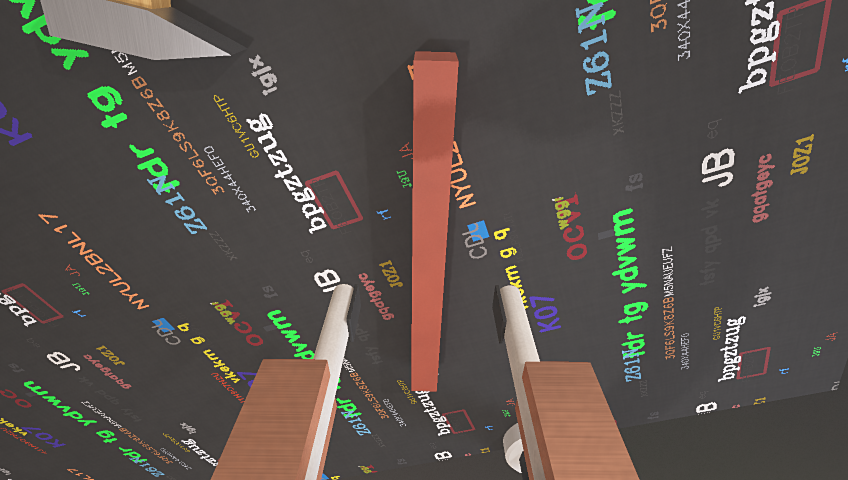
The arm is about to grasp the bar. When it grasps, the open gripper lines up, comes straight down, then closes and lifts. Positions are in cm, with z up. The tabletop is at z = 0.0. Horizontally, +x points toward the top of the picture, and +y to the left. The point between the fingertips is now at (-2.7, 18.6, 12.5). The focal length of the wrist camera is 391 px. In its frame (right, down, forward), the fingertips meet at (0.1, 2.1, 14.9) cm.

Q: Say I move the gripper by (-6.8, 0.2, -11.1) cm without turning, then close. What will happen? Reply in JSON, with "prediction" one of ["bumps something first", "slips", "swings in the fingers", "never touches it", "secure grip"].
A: {"prediction": "secure grip"}

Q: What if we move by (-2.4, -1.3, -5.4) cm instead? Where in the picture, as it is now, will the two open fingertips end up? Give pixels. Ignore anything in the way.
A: (404, 260) and (500, 261)

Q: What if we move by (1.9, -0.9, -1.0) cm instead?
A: (381, 239) and (517, 240)

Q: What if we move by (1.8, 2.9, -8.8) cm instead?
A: (327, 159) and (421, 160)

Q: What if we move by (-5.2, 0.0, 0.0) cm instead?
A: (370, 380) and (482, 381)
